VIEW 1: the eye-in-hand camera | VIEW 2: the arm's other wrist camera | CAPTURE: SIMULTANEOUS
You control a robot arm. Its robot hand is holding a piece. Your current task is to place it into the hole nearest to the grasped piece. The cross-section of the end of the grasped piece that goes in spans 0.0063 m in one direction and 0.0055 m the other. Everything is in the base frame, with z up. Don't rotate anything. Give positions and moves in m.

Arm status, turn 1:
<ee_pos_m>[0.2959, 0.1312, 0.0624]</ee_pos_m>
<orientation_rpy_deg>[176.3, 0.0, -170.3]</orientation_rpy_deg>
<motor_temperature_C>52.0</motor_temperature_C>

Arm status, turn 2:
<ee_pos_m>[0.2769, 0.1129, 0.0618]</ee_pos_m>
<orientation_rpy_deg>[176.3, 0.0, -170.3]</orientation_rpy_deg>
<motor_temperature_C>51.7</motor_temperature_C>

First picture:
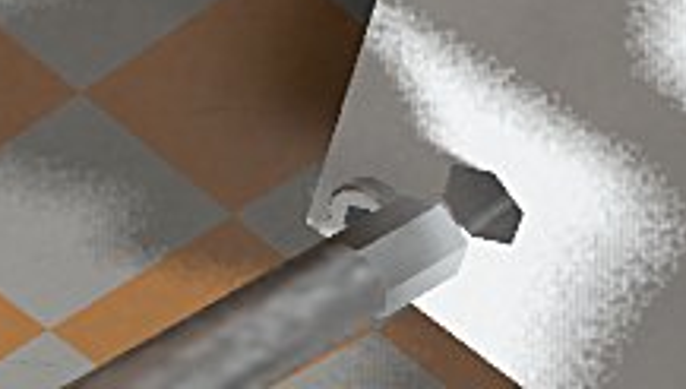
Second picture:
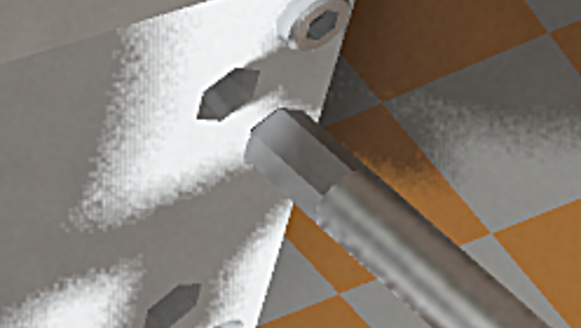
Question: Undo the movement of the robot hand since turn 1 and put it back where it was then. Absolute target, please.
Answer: [0.2959, 0.1312, 0.0624]
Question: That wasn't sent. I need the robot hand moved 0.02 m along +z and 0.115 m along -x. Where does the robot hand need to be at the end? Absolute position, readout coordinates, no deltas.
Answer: [0.1619, 0.1129, 0.0818]
